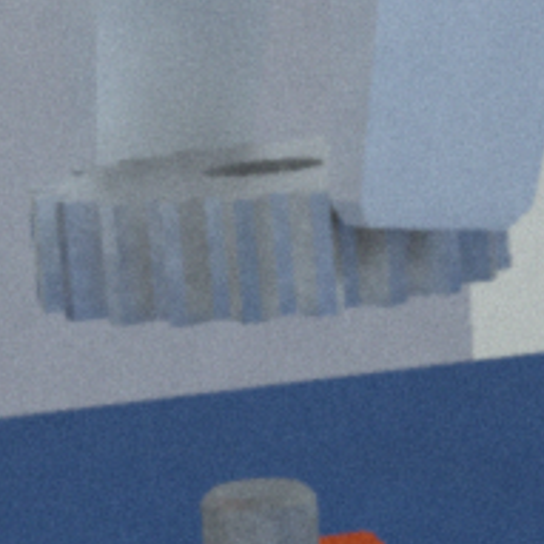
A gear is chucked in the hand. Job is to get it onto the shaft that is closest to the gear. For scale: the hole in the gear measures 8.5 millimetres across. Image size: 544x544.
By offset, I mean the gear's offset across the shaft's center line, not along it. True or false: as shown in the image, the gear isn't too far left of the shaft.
True

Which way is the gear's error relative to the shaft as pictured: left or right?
Right

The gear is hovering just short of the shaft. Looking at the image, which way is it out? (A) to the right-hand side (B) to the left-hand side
A

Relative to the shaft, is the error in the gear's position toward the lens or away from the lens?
Toward the lens

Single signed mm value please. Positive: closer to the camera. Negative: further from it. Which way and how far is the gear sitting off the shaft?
1.7
